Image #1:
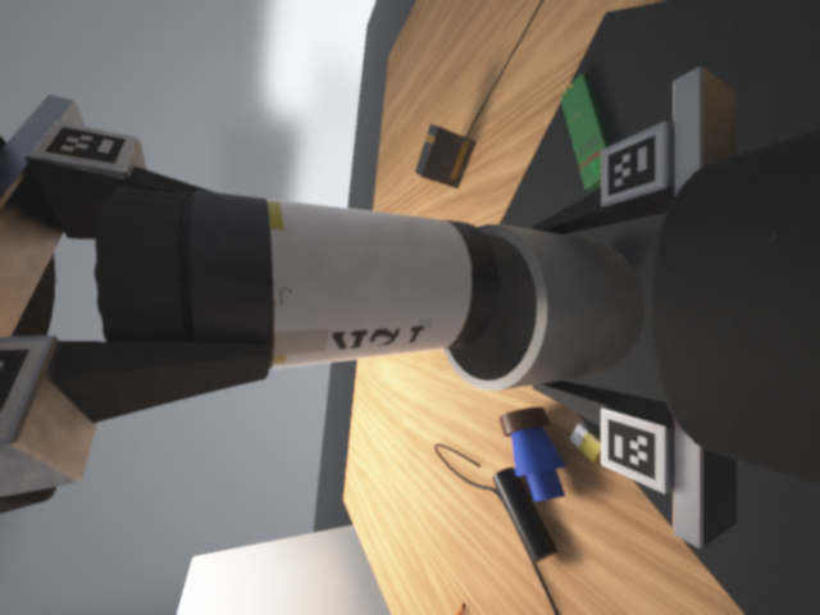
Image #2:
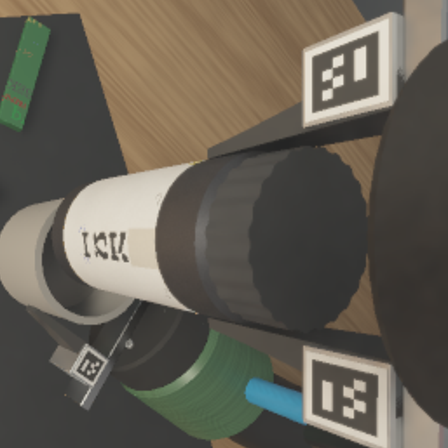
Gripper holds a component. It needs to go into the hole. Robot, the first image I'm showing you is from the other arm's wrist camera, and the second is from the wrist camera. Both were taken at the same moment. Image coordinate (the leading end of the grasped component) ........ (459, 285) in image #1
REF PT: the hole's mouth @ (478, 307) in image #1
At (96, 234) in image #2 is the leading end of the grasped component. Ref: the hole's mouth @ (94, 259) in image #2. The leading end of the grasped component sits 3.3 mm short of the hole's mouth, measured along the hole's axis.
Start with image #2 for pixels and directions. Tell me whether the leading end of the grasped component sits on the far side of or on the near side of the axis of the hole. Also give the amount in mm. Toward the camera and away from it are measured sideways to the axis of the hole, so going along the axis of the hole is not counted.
Near side, 1.0 mm

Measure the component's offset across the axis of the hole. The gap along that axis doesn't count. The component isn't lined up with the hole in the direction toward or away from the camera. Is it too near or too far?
Too near
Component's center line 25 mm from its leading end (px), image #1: (400, 285)
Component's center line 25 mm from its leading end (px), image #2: (131, 235)
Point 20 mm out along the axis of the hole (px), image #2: (120, 260)
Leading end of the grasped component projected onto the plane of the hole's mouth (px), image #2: (92, 234)
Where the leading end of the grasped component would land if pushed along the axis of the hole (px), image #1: (465, 285)
